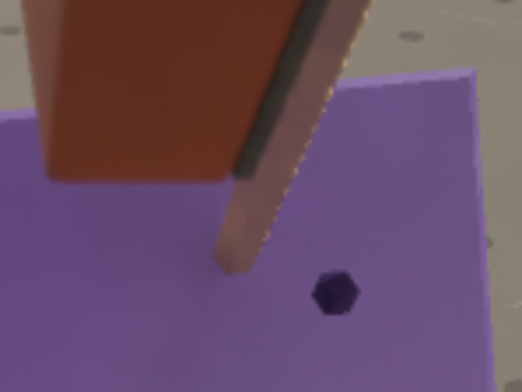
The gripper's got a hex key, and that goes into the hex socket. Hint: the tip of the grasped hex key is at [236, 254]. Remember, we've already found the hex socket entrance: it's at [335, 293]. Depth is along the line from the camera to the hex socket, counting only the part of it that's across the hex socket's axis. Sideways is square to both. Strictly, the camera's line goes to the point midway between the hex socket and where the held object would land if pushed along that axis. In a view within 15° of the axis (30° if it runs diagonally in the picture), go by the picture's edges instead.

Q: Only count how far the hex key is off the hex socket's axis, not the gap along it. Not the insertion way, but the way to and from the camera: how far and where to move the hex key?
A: 6.0 mm farther from the camera

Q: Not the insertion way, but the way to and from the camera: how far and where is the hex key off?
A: 6.0 mm too close to the camera

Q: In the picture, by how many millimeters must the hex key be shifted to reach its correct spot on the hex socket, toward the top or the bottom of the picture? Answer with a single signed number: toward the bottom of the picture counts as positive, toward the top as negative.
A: +6.8 mm

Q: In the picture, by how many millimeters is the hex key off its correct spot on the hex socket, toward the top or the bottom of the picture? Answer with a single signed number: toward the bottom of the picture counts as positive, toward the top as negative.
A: -6.8 mm

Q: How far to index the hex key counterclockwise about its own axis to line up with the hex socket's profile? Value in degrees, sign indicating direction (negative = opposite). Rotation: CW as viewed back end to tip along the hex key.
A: 1

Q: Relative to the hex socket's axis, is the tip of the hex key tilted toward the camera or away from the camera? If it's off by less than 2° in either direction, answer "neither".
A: Away

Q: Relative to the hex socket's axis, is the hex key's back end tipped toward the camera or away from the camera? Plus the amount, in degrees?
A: Toward, 13°
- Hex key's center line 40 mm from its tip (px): [302, 79]
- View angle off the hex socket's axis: 26°
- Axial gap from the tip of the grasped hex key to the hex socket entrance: 0.6 mm
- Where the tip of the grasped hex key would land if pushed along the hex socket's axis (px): [233, 255]
